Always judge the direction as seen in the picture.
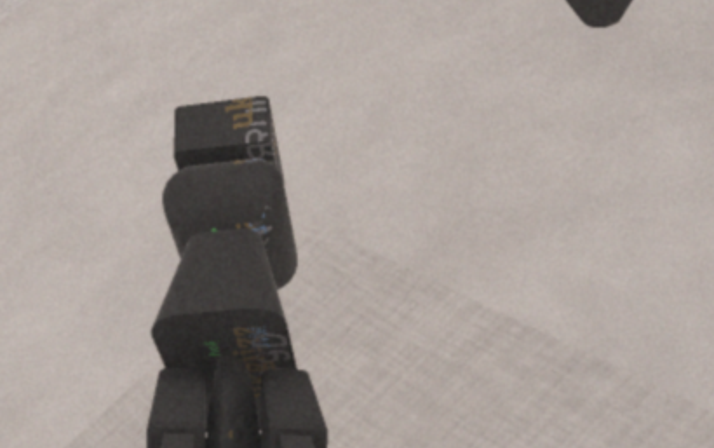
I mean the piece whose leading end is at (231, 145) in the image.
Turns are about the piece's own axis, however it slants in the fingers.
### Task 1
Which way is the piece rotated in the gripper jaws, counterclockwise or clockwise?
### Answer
Counterclockwise
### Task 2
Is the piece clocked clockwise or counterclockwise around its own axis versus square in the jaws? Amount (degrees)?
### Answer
10° counterclockwise
